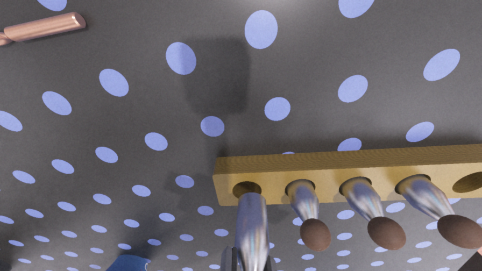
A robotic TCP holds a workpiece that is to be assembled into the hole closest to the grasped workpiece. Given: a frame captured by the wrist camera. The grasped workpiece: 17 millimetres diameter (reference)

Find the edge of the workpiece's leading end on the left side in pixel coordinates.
[239, 200]
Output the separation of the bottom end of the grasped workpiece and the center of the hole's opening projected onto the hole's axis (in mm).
12 mm
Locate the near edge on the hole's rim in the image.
[246, 181]
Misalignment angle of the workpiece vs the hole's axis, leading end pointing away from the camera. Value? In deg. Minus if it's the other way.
1
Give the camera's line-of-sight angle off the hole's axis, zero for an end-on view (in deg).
52°
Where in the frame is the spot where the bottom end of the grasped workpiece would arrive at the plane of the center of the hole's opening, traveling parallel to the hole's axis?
[251, 185]
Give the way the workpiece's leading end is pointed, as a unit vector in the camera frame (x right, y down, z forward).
[0.06, -0.54, 0.84]
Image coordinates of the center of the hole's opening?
[247, 191]
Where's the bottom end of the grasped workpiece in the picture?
[252, 201]
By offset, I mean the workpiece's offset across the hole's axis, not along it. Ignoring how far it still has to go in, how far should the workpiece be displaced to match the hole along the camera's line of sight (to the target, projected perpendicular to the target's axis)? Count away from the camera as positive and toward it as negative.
+6 mm
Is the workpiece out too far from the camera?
No
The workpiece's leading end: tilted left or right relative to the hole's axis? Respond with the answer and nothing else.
Right
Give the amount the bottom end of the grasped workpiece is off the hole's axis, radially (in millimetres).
6 mm
